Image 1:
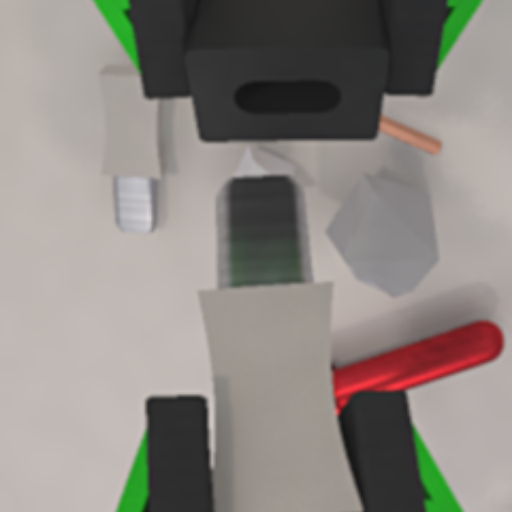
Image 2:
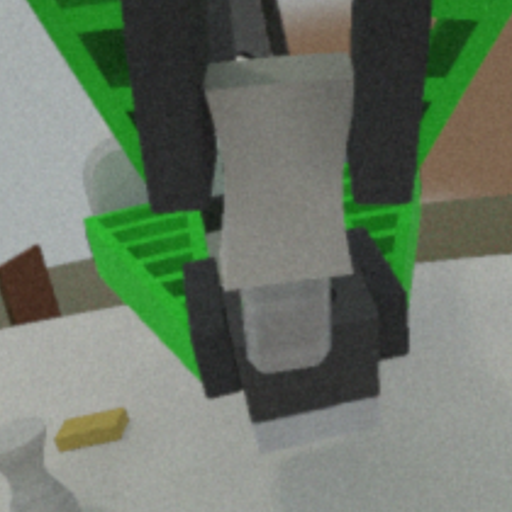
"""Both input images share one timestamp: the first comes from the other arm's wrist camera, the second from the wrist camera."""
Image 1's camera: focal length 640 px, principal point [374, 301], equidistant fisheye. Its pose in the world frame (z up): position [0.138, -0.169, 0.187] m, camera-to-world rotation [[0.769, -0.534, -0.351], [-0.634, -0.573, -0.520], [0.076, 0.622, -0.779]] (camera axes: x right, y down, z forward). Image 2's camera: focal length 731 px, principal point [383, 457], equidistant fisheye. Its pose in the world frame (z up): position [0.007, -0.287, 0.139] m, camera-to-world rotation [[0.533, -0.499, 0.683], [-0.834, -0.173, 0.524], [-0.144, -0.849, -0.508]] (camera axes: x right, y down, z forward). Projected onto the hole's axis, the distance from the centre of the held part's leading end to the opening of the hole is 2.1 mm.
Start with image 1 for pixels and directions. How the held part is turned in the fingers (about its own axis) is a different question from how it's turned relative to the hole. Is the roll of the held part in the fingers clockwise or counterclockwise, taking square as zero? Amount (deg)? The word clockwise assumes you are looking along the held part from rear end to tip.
counterclockwise, 9°

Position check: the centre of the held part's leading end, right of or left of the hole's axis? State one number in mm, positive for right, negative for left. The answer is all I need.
-3.9

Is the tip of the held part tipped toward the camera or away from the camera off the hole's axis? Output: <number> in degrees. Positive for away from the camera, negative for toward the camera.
-1

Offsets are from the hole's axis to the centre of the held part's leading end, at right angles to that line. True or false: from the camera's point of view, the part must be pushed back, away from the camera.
False

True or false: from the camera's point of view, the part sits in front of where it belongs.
False

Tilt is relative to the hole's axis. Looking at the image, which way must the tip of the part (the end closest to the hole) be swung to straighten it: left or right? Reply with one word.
right

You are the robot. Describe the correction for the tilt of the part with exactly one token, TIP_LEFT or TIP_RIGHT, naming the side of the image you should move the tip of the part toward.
TIP_RIGHT
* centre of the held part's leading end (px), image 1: [259, 184]
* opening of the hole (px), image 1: [287, 97]
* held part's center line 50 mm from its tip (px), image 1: [281, 479]
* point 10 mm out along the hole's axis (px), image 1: [286, 146]
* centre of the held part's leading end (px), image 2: [289, 360]
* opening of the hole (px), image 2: [297, 300]
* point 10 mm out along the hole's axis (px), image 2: [292, 261]
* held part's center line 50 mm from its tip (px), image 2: [279, 109]
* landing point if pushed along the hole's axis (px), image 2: [290, 368]
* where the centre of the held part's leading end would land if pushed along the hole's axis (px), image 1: [260, 174]

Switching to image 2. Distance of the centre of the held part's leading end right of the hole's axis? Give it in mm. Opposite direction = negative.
-3.1

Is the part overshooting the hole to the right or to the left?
left

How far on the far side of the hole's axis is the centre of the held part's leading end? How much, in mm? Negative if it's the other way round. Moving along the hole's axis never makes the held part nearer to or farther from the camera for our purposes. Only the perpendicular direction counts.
-18.9

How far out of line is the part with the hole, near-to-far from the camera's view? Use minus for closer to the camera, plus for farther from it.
-18.9 mm
